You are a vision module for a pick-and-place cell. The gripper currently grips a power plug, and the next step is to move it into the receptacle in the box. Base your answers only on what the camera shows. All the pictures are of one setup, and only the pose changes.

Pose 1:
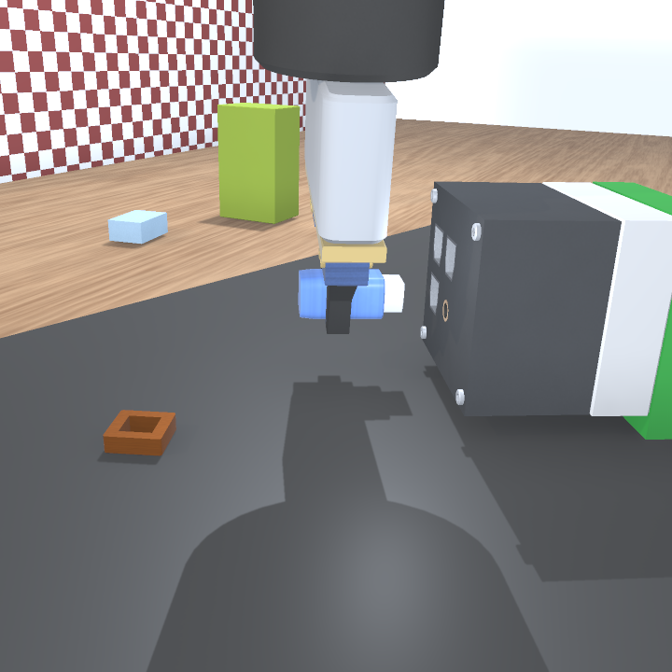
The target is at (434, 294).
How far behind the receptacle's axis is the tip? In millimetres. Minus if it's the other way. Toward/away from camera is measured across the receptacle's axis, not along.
0.0
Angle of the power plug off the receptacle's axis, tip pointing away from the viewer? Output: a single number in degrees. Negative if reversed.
0

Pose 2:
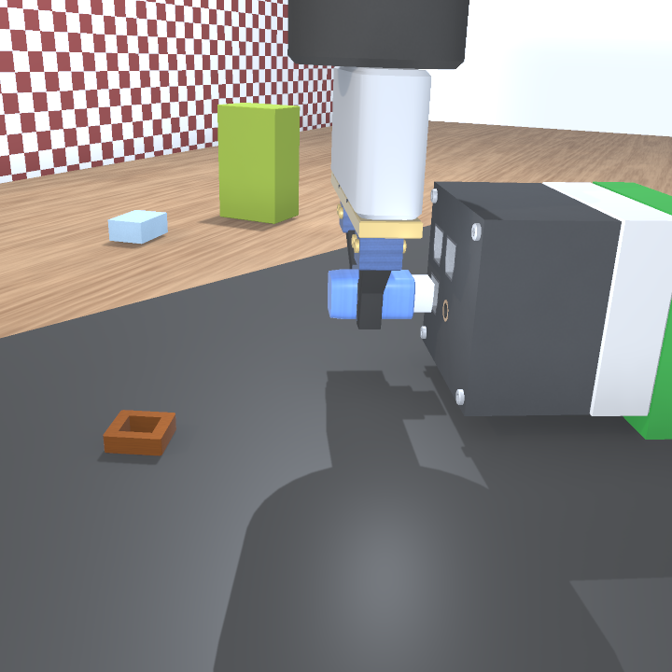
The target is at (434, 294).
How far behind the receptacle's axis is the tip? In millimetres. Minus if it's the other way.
0.0
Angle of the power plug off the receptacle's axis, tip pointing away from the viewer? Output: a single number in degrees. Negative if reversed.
0

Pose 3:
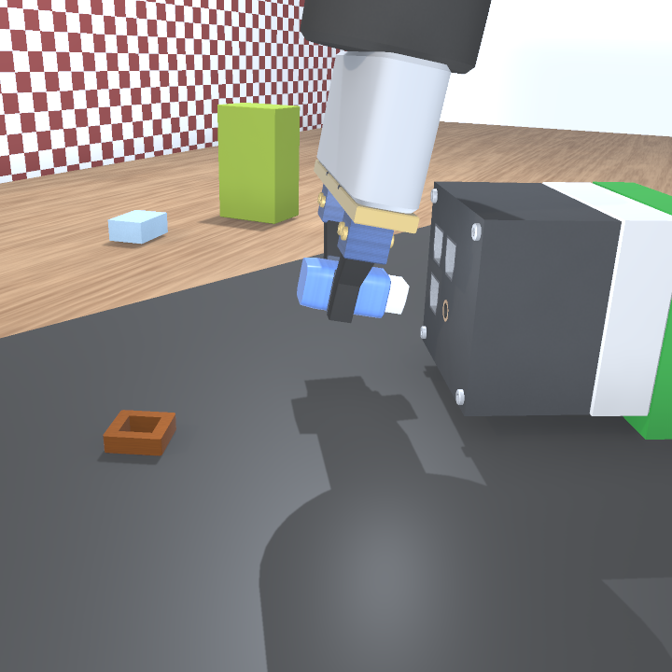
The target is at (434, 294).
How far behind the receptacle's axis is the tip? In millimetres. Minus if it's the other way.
-2.7
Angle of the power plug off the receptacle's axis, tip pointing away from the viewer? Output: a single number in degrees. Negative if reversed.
+6

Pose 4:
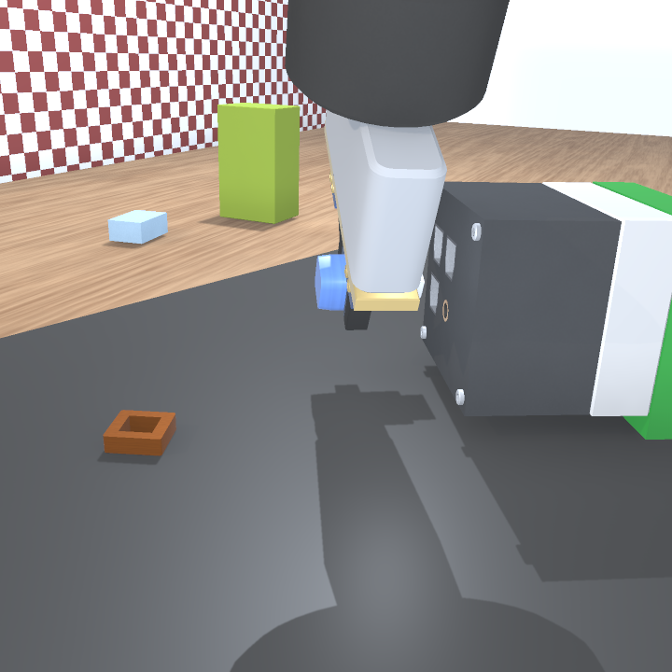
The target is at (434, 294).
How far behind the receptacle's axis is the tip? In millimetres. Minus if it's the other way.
-1.6
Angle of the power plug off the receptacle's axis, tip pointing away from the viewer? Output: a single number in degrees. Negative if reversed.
+3

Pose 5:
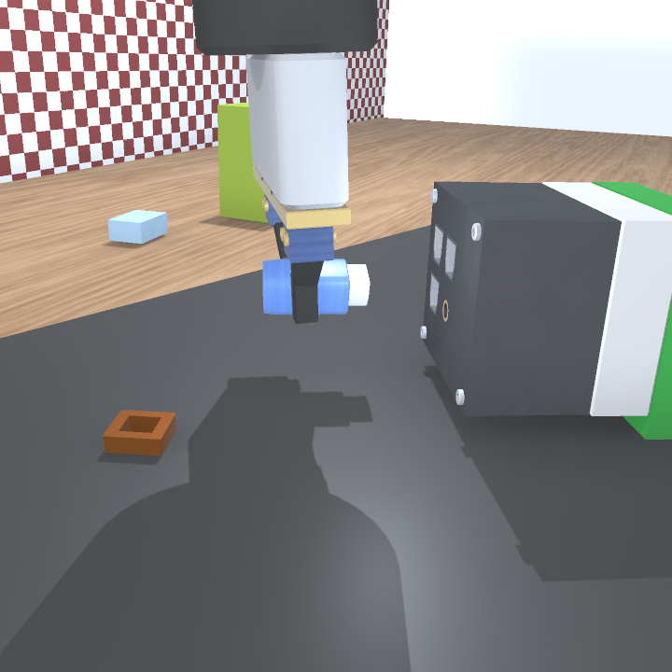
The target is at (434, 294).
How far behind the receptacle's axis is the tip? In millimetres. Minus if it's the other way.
-2.8
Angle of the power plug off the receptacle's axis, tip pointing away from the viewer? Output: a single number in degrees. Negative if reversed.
+1

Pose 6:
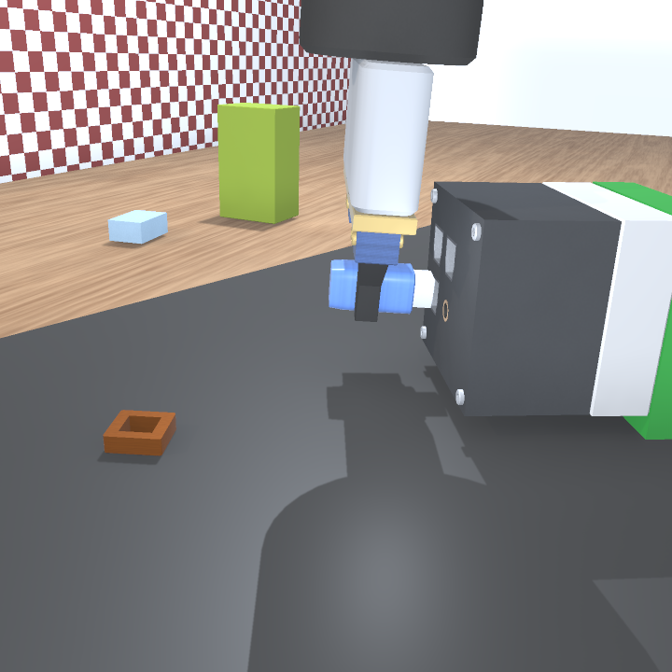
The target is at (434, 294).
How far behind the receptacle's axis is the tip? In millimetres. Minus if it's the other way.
-0.5
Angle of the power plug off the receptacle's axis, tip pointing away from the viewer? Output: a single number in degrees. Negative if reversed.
-3

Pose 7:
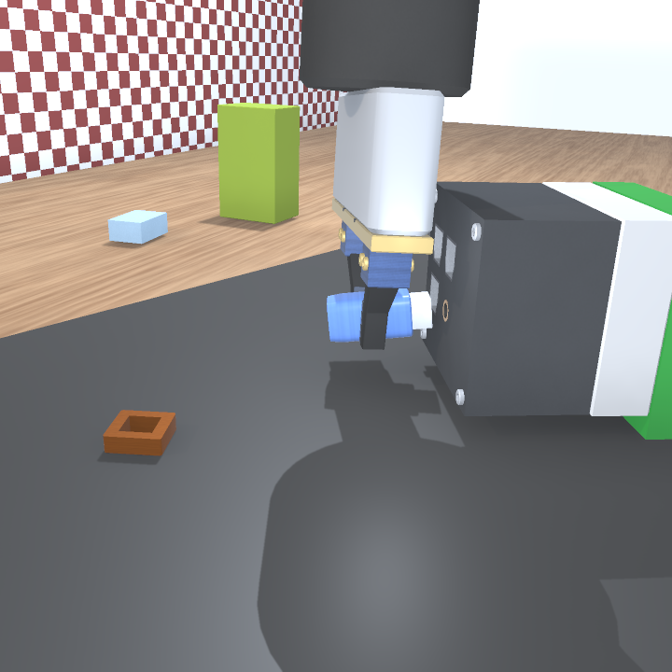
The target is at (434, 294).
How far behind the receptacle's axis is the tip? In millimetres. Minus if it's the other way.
-2.1
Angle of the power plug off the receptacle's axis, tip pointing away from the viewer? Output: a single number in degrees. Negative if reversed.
-7

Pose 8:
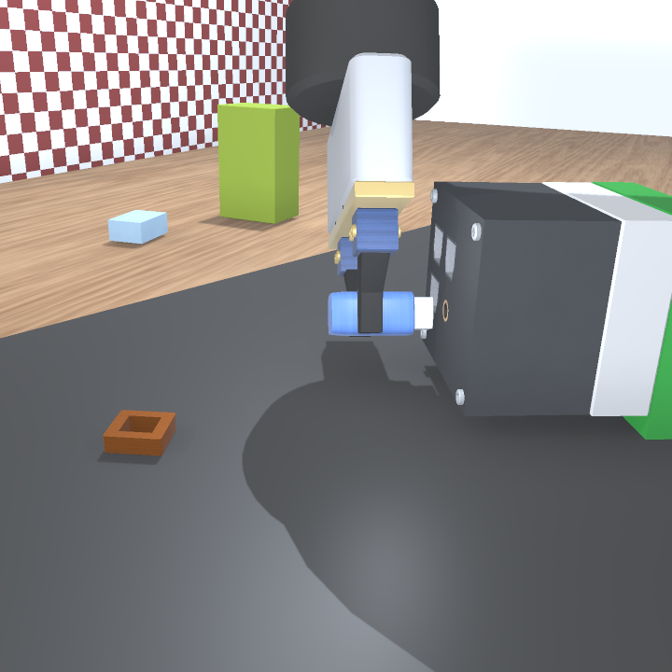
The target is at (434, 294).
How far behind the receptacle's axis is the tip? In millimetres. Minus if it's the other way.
+2.5
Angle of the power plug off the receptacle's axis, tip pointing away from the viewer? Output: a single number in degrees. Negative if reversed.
0
